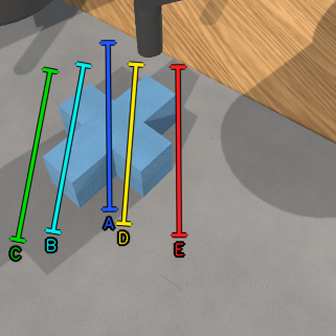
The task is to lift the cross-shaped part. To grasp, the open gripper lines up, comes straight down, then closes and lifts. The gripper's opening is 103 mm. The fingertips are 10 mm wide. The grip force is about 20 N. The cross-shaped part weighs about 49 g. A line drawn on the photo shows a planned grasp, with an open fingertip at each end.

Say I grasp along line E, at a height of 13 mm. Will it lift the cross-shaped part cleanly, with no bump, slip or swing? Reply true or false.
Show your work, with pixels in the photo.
Open fingertips: (179, 235) and (178, 67)
Way in: clear.
The fingers overlap it by 10 mm from their tips.
They only catch its edge, so the first finger pushes it aside.
Answer: false
